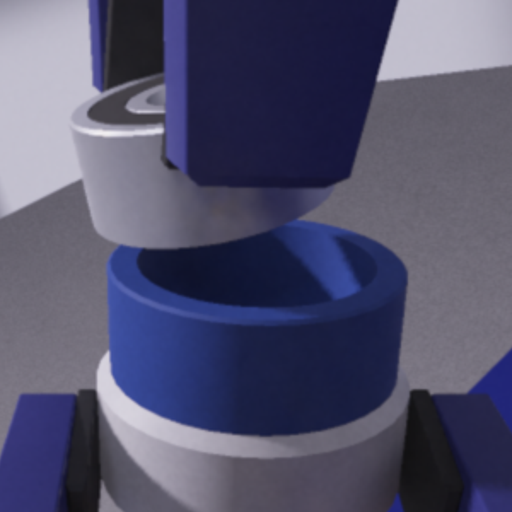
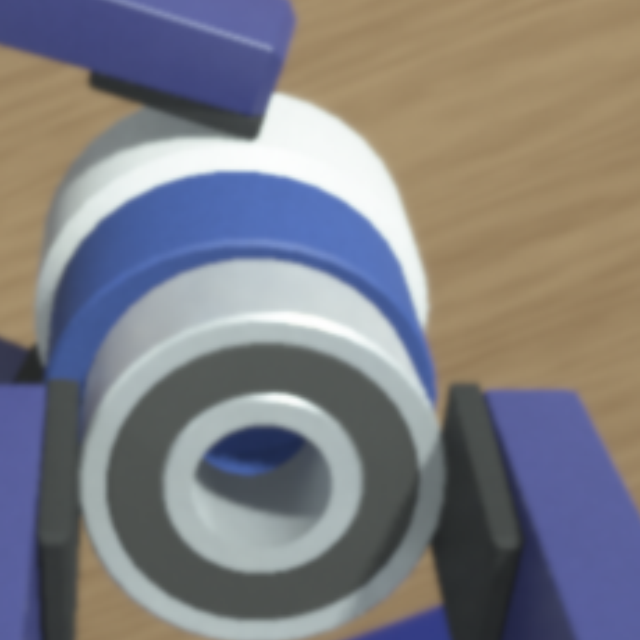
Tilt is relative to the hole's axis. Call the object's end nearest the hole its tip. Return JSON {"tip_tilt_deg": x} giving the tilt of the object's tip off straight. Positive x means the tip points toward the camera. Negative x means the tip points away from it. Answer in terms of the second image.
{"tip_tilt_deg": -11}

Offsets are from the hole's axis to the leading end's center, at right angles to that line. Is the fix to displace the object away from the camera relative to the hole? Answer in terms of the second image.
Yes

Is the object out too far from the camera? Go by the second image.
No

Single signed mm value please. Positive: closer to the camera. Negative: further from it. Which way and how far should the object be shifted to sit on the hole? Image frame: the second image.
-5.1

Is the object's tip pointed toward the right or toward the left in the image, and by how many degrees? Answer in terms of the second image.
Toward the left, 2°

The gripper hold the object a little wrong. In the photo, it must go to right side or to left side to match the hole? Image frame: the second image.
Left side

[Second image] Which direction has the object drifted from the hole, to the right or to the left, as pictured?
It has drifted to the right.

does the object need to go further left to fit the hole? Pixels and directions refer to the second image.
yes
